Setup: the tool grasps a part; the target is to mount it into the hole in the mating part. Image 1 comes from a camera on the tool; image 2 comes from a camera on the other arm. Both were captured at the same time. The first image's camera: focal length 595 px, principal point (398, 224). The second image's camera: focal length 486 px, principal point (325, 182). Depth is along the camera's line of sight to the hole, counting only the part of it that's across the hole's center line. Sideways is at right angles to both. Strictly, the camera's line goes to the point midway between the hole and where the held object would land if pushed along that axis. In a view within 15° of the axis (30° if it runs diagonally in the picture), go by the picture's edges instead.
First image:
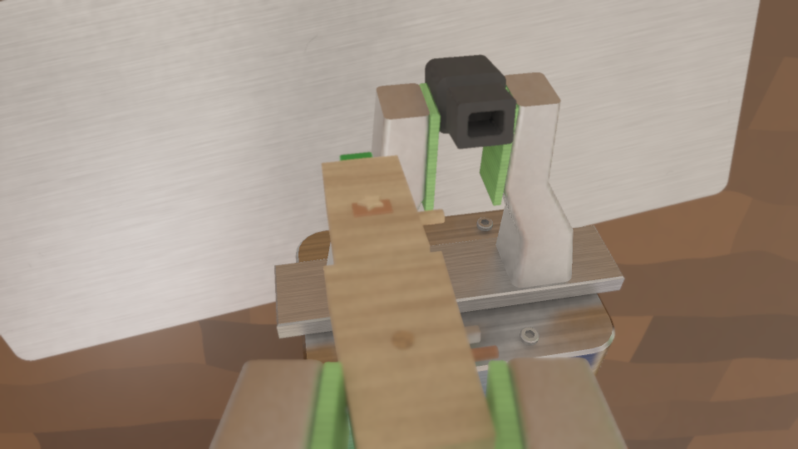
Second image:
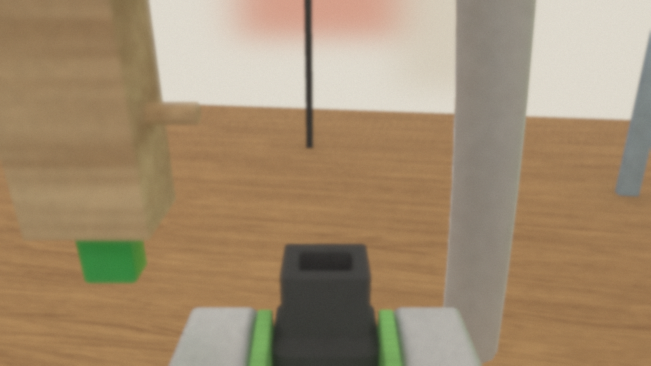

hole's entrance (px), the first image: (486, 124)
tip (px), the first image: (356, 162)
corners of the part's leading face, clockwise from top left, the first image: (338, 154), (372, 150), (373, 170), (340, 173)
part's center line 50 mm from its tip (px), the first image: (405, 368)
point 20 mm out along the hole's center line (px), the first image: (522, 174)
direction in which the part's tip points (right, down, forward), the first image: [-0.18, -0.58, 0.79]
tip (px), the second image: (117, 273)
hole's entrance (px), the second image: (325, 260)
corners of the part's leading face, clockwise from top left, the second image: (99, 264), (148, 264), (136, 283), (83, 283)
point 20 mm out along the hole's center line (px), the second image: (325, 109)
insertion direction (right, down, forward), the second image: [0.00, 0.94, 0.35]
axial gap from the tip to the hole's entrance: 0.8 mm
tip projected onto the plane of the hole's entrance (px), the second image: (118, 279)
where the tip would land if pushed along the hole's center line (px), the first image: (355, 160)

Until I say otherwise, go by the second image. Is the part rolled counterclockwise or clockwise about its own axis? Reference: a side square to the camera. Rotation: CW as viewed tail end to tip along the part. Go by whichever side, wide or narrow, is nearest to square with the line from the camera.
clockwise

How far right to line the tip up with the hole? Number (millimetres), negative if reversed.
25.8

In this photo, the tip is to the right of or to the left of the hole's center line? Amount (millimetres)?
left, 25.8 mm

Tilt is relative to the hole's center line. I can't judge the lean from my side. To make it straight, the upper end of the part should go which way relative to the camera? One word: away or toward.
away

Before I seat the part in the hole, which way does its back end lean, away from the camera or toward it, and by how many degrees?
Toward the camera, by 3 degrees.
